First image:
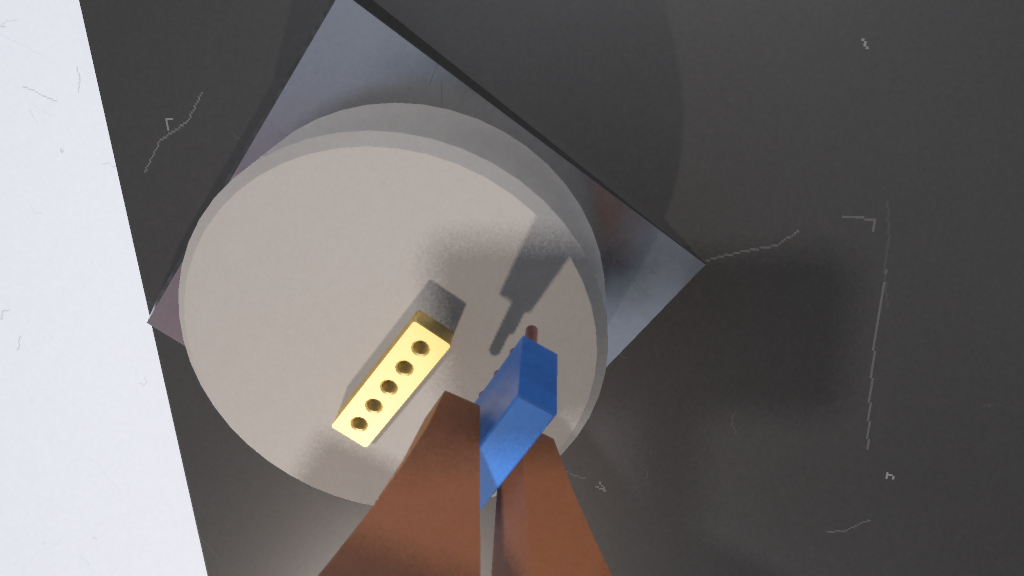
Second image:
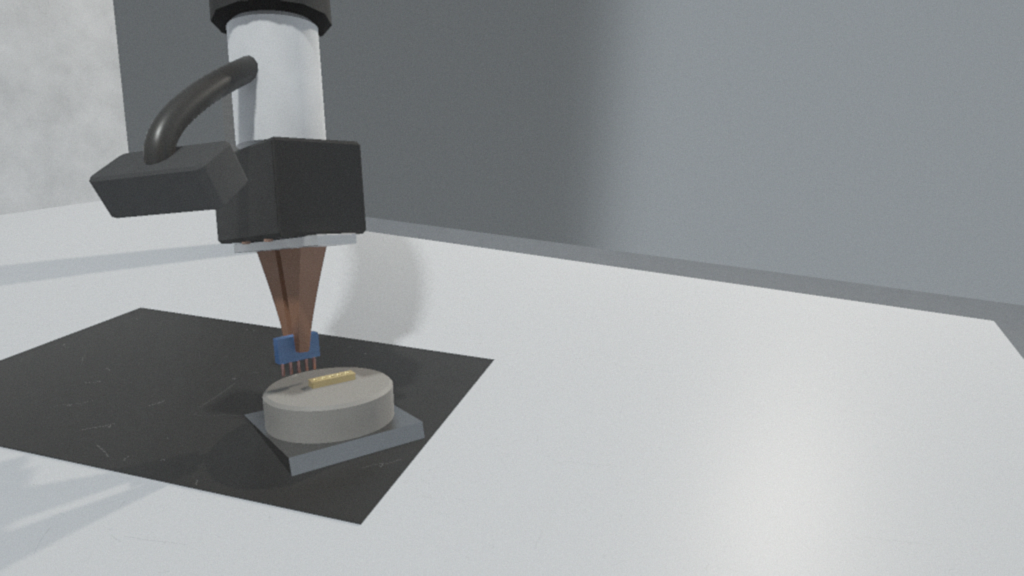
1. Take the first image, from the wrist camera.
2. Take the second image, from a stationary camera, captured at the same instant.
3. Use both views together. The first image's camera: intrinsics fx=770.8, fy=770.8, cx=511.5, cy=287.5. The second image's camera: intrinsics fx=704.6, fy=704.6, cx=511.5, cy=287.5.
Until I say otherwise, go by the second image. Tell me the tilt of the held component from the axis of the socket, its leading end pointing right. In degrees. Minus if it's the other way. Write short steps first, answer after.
Leading end at [299, 372]
10 mm back along its center line: [297, 356]
If it were straight, that would be at [297, 357]
The difference has a component of 0.1 px left
At about 1.7 px/mm, that's 0.1 / 1.7 = 0.1 mm
Its back end leans asin(0.1 / 10) = 1° that way, so its leading end points right
Final answer: 1
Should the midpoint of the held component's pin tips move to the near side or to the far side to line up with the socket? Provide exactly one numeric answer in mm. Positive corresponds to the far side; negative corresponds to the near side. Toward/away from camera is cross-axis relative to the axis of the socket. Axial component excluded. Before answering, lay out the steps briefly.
The second image: leading end at [299, 372], socket at [332, 376]
The first image: leading end at [499, 374], socket at [388, 387]
Let g be the gap along the axis, d the offset away from the second image's camera, and s the offset to the right in the second image
s ≈ -19.3 mm
In the second image it looks 4.2 mm out along the axis: 0.95 g + 0.3 d + 0.01 s = 4.2
In the first image it looks 16.3 mm across the axis (right is positive): 0.83 d - 0.57 s = 16.3
Solving: g = 2.6 mm, d = 6.4 mm
Final answer: -6.4
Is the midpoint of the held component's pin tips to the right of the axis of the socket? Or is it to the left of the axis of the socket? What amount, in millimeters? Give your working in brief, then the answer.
Leading end at [299, 372], socket at [332, 376]
Gap along the axis ≈ 2.5 mm
Pushed straight in, it lands at [299, 376]
Its miss has a component of 32.4 px left
Scale that way ≈ 1.68 px/mm
Offset = 32.4 / 1.68 = 19.3 mm
Final answer: left, 19.3 mm
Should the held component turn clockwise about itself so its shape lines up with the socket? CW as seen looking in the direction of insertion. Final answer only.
yes
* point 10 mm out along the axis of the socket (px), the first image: [375, 421]
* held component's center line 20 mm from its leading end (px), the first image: [489, 451]
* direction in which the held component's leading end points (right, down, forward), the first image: [0.06, -0.46, 0.89]
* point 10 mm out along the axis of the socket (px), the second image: [330, 360]
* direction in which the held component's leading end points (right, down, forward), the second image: [0.03, 0.98, 0.17]
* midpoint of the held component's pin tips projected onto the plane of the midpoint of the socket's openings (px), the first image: [501, 366]
